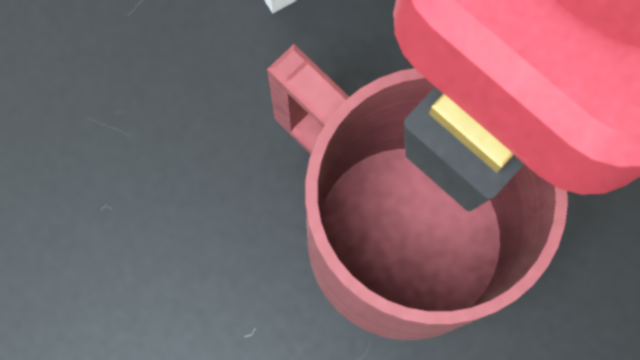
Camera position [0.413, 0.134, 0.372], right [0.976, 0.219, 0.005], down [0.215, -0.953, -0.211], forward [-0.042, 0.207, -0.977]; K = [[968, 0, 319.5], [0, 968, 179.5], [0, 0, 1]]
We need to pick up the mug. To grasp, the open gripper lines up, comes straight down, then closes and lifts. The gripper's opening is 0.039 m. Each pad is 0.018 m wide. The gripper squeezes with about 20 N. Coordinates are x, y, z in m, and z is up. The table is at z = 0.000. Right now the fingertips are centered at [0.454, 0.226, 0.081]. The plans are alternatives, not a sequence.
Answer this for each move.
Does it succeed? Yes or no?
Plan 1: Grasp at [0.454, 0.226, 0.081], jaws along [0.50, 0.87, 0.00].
Yes
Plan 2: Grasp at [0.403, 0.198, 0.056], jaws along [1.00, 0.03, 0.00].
Yes
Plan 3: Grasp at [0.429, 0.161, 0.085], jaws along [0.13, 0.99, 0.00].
Yes
